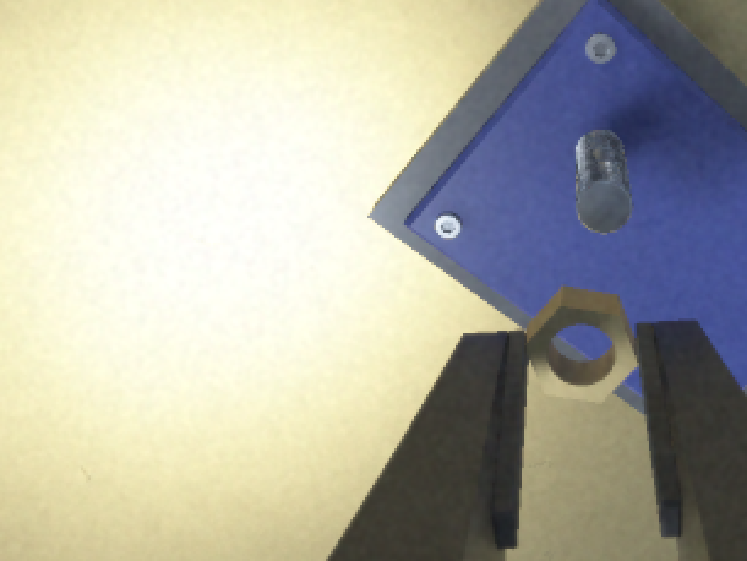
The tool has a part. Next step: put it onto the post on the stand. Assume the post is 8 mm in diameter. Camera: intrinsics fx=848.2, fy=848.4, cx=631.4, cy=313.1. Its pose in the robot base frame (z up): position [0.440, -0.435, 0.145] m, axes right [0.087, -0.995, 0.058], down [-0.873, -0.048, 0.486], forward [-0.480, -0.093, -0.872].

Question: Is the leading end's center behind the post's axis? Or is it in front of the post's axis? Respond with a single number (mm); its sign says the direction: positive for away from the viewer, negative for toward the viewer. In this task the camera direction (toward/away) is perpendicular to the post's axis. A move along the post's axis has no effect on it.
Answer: 14

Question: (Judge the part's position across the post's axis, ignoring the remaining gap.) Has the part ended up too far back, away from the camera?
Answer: Yes

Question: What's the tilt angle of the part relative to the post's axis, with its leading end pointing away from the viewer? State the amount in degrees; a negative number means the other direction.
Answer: 5

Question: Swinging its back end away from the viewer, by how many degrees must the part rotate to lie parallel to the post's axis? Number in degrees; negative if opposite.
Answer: 5

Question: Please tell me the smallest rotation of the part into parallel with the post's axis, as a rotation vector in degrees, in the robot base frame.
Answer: [2, -4, 0]

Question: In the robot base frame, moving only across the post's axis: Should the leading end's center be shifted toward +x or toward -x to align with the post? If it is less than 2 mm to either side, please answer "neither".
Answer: +x

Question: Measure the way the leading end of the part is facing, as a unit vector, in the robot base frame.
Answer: [-0.08, -0.03, -1.00]

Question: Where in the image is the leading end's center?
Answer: (582, 332)

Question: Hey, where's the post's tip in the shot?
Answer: (604, 208)

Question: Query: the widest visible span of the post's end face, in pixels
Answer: 56 px

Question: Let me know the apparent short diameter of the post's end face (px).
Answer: 52 px

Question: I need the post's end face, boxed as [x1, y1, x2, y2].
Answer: [576, 181, 632, 234]

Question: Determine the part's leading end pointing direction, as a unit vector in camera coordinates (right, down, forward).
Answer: [-0.03, -0.42, 0.91]

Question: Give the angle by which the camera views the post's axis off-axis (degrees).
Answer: 22°

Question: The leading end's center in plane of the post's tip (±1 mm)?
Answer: no

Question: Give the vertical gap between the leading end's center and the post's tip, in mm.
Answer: 10 mm

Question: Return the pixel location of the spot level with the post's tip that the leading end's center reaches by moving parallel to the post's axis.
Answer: (582, 297)

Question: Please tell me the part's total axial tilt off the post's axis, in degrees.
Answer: 5°
